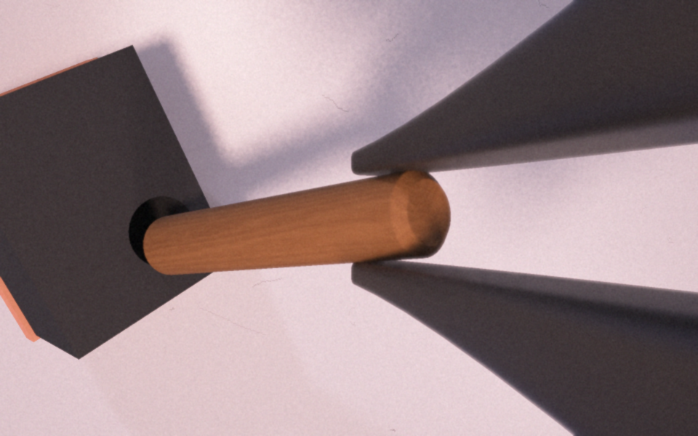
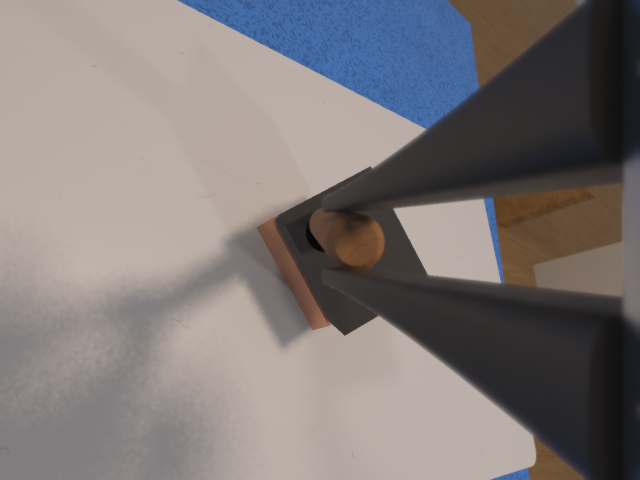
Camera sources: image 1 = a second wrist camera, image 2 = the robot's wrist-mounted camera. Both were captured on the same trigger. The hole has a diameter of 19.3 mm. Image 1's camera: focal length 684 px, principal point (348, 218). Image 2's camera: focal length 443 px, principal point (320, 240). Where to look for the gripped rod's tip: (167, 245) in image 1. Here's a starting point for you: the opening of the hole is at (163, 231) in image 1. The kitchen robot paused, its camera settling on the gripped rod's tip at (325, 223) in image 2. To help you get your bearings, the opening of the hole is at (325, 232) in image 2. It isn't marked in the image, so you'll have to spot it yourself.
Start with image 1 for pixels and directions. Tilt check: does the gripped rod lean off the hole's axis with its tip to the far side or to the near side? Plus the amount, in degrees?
4° to the near side
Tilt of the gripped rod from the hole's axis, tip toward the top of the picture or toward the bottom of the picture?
Down
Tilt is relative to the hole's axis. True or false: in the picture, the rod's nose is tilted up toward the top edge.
False
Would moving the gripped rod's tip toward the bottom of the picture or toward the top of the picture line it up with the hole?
Up
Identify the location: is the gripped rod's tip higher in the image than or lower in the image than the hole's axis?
Lower
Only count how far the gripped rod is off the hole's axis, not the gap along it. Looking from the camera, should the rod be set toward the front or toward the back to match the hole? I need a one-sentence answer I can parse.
It should be set toward the front.
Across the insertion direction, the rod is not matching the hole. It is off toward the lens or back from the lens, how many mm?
Back from the lens, 0.8 mm.
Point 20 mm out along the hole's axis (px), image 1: (196, 234)
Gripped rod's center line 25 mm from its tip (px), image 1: (218, 239)
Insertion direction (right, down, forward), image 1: [-0.63, -0.02, 0.78]
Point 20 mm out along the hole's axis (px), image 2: (333, 230)
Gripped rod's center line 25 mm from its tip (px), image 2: (331, 227)
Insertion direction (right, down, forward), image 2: [-0.16, 0.02, 0.99]
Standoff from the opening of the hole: 1.9 mm
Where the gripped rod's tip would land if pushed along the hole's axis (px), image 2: (325, 224)
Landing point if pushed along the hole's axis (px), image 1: (164, 245)
